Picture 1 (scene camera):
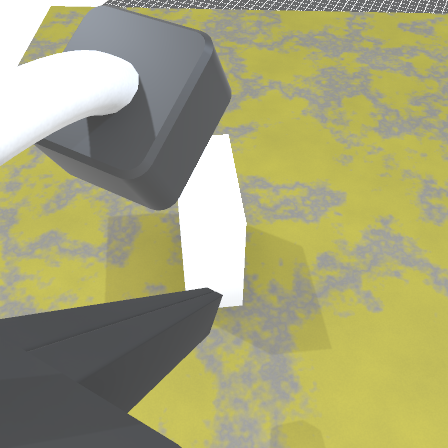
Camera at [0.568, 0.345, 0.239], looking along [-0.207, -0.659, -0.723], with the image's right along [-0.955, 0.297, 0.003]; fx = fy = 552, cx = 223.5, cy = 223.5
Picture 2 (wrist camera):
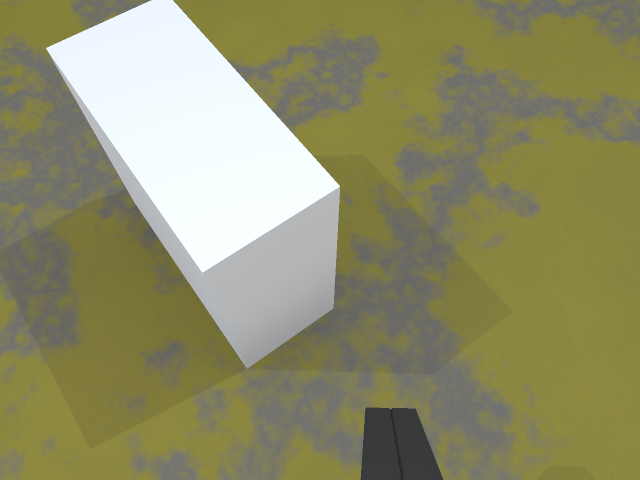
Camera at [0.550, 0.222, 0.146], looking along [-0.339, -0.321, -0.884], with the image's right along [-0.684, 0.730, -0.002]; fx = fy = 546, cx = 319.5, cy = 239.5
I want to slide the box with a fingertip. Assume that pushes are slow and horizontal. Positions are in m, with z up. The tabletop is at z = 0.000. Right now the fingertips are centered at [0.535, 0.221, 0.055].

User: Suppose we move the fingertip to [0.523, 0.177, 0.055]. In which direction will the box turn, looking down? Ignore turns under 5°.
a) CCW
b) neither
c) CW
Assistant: b

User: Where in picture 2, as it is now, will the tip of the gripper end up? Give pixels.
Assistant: [247, 227]

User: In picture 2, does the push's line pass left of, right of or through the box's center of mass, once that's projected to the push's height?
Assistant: Through it
